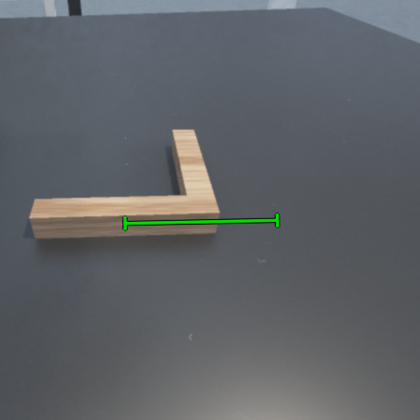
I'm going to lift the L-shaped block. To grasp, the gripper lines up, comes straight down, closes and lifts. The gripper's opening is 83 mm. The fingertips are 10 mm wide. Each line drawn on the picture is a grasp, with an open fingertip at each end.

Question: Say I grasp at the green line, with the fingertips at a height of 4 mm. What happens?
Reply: A finger hits the L-shaped block on the way in.
